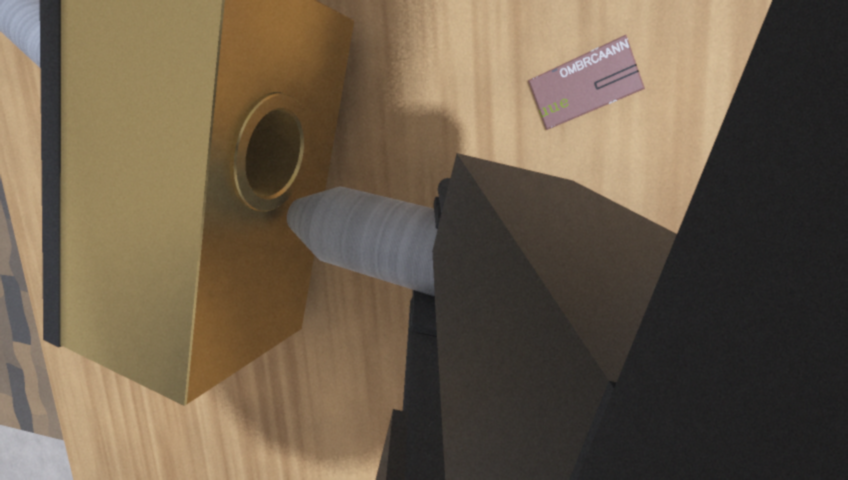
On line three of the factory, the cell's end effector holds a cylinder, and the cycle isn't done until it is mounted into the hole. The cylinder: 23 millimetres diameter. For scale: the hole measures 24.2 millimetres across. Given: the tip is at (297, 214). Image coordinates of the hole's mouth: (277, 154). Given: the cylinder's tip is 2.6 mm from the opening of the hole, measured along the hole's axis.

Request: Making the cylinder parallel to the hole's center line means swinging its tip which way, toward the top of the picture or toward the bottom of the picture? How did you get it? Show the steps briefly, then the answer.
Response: Tip at (297, 214)
30 mm back along its center line: (382, 237)
If it were straight, that would be at (385, 243)
The difference has a component of 5.1 px toward the top of the picture
At about 3.45 px/mm, that's 5.1 / 3.45 = 1.5 mm
Its tail end leans asin(1.5 / 30) = 3° that way, so its tip points toward the bottom of the picture
Final answer: Up
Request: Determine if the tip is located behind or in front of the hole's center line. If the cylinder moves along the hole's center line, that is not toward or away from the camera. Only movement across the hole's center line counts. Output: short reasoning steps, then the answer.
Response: Tip at (297, 214), hole at (277, 154)
Gap along the axis ≈ 2.6 mm
Pushed straight in, it lands at (290, 212)
Its miss has a component of 29.6 px away from the viewer
Scale that way ≈ 1.93 px/mm
Offset = 29.6 / 1.93 = 15.3 mm
Final answer: Behind
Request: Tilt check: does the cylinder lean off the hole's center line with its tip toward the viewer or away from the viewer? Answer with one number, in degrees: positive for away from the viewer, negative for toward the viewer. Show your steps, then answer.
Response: Tip at (297, 214)
30 mm back along its center line: (382, 237)
If it were straight, that would be at (385, 243)
The difference has a component of 3.8 px toward the viewer
At about 1.17 px/mm, that's 3.8 / 1.17 = 3.2 mm
Its tail end leans asin(3.2 / 30) = 6° that way, so its tip points away from the viewer
Final answer: +6
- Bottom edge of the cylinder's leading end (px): (293, 230)
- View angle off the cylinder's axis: 53°
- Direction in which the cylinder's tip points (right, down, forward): [-0.90, -0.25, 0.36]
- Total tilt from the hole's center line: 7°
